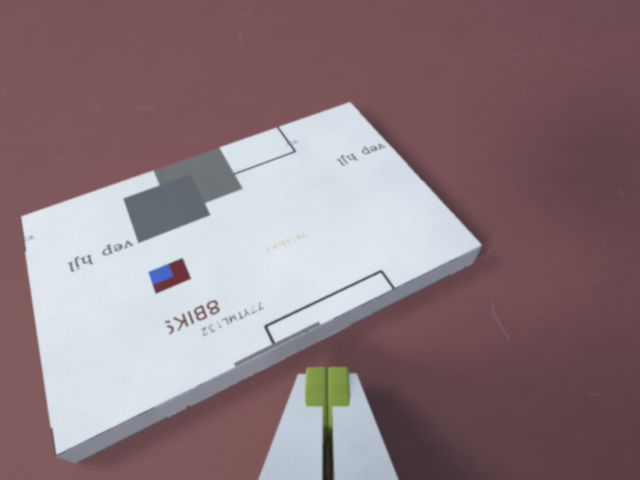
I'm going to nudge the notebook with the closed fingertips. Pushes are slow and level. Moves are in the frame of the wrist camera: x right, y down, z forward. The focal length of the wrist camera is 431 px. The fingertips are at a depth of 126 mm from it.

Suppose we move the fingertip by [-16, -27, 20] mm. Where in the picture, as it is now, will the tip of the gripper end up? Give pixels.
[278, 291]

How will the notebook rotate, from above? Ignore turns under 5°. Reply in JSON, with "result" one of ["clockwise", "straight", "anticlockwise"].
{"result": "straight"}

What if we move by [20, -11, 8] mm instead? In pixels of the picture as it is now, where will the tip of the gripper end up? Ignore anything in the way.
[391, 348]

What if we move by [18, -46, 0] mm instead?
[388, 233]
